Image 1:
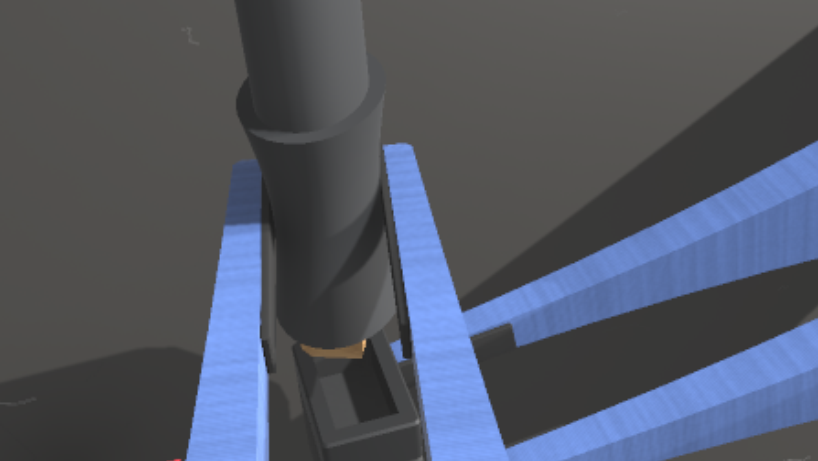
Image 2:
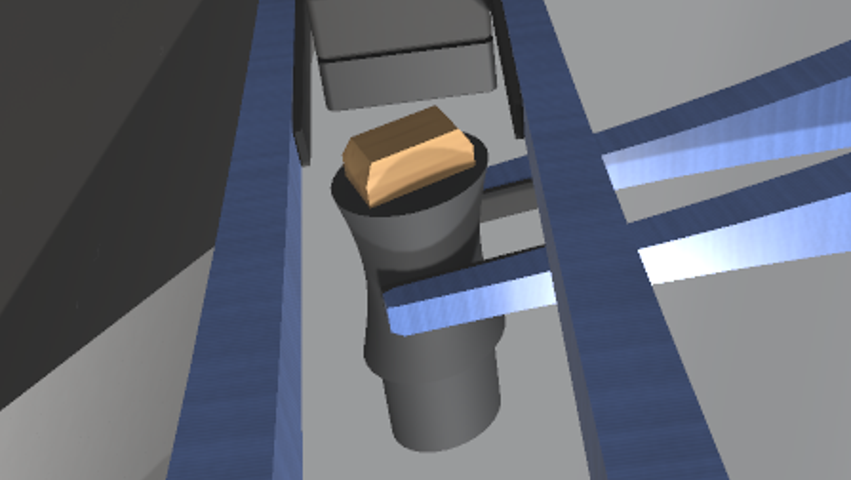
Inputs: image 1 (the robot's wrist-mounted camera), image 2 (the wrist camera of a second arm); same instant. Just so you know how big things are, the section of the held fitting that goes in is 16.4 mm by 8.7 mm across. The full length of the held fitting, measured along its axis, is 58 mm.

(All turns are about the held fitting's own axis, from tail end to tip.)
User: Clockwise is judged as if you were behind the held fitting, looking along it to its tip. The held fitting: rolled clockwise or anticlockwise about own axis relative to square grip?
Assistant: Clockwise
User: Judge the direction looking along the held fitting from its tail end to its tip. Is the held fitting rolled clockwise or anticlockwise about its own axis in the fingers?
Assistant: Clockwise
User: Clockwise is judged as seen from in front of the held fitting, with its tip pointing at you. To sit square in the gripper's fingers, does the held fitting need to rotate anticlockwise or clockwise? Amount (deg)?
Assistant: Clockwise, 13 degrees
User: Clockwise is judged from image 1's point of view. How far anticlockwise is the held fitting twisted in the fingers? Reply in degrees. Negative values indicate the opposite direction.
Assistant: -13
